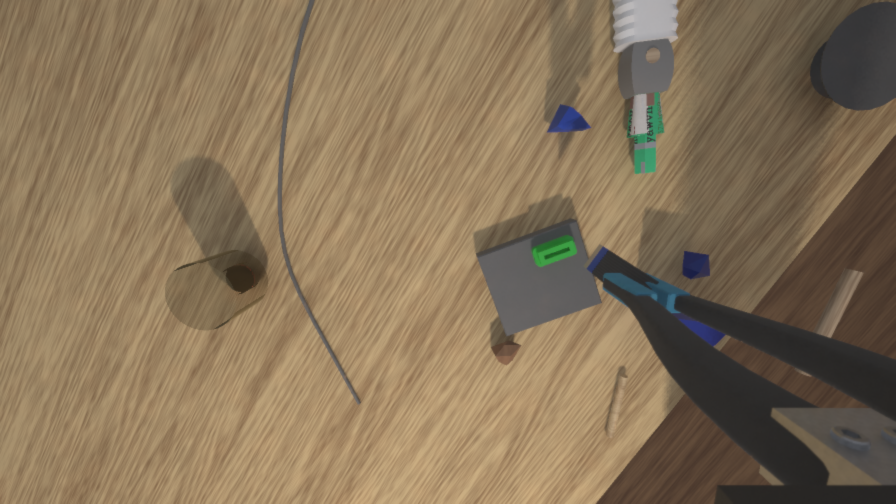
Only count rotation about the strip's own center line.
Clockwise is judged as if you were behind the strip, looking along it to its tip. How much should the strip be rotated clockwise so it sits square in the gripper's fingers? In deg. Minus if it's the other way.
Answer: -30.3
